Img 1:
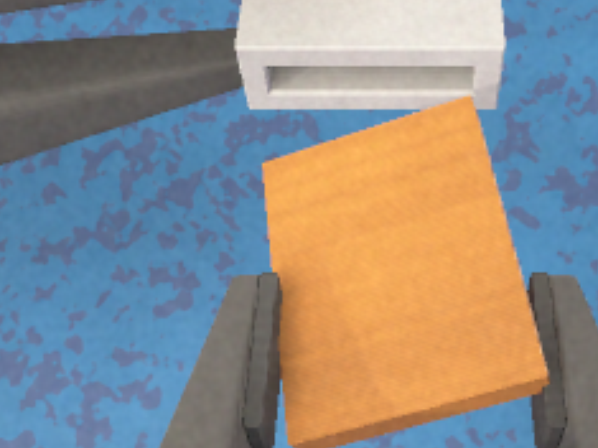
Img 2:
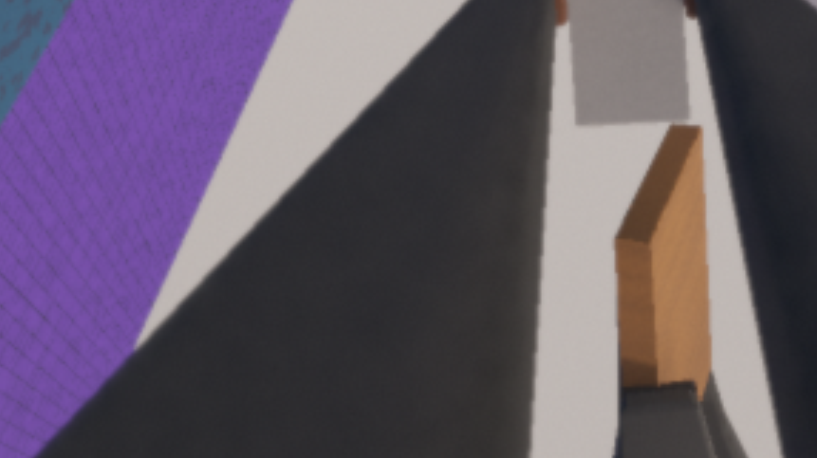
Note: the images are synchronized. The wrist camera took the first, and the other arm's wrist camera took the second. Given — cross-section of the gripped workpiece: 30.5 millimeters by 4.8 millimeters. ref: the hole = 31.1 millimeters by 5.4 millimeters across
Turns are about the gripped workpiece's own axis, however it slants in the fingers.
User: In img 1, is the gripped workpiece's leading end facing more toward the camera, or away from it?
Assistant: away
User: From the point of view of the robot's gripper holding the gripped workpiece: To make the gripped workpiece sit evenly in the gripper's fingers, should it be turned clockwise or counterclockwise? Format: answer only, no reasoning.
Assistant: clockwise
